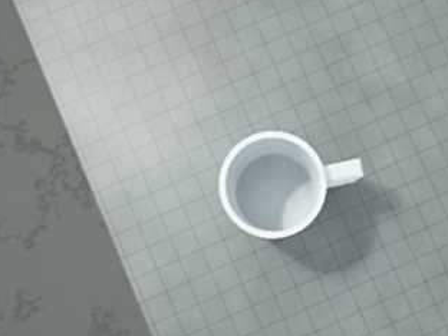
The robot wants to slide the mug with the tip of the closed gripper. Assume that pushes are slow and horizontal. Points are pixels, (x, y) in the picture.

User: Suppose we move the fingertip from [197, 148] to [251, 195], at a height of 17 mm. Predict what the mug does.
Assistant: It slides, and turns counterclockwise by about 15° (seen from above).
